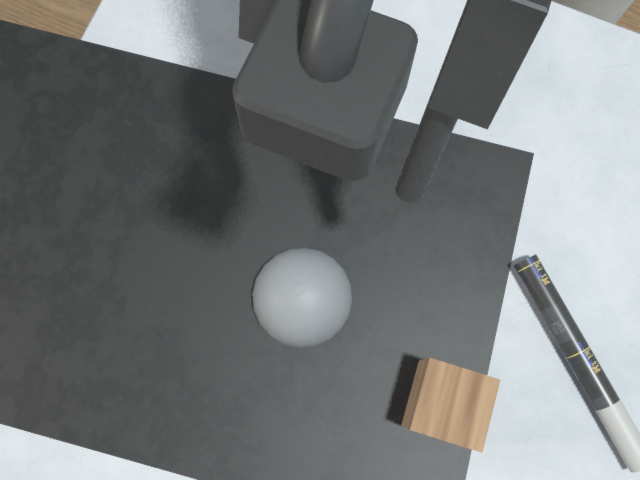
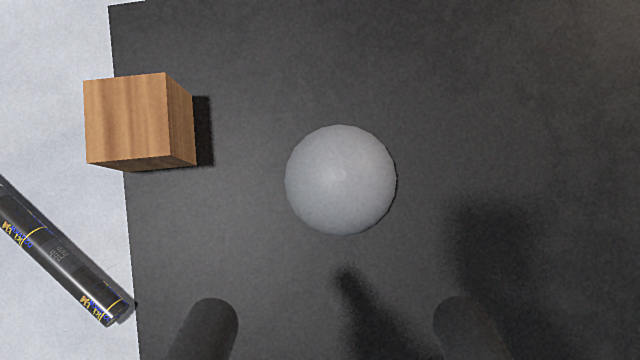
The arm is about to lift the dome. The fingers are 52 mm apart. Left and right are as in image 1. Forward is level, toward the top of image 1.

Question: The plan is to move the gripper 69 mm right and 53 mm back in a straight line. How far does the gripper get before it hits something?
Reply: All the way
